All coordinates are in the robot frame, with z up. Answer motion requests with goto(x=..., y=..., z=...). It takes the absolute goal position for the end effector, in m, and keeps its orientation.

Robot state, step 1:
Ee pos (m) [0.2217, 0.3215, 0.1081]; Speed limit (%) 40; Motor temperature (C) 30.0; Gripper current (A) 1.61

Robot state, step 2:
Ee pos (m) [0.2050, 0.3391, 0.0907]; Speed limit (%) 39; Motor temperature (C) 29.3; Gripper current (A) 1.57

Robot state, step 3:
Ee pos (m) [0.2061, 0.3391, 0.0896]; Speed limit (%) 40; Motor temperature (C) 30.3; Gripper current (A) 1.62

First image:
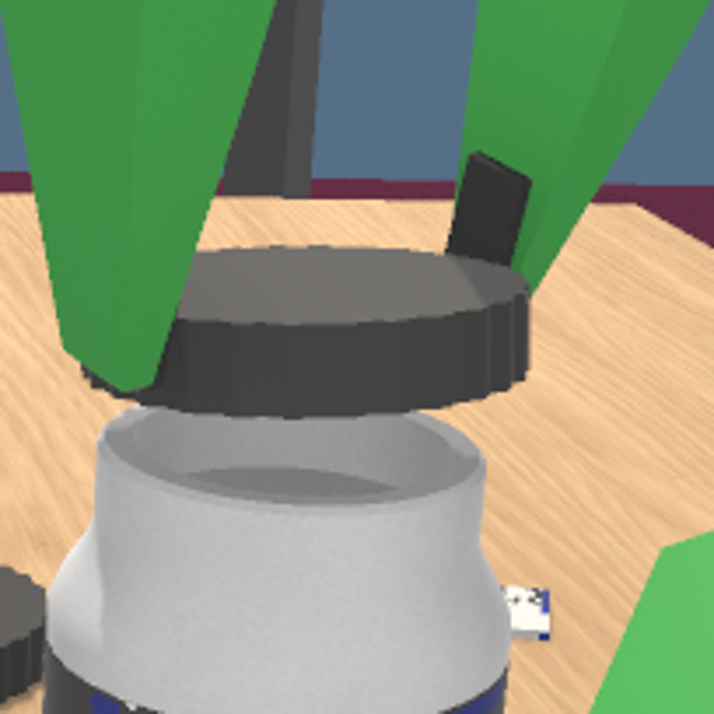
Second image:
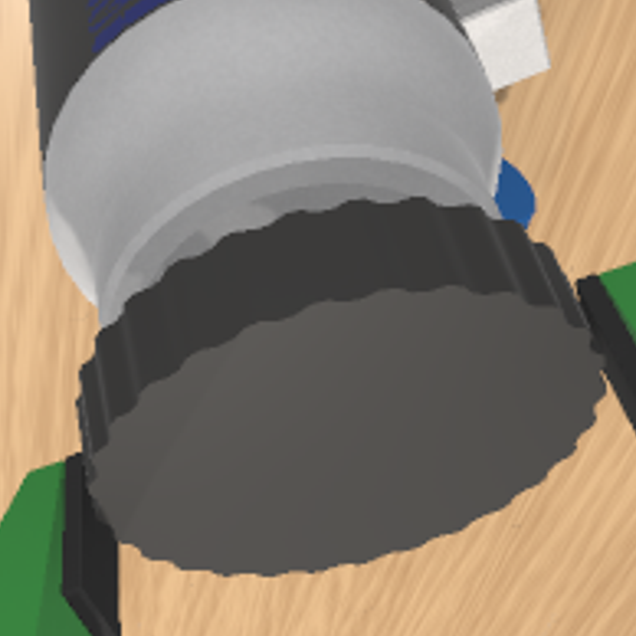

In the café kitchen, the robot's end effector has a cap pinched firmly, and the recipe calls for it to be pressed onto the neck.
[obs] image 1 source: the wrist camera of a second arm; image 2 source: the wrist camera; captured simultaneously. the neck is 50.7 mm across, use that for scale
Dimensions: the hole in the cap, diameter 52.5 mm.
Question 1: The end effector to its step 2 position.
goto(x=0.2050, y=0.3391, z=0.0907)

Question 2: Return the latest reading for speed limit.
40%
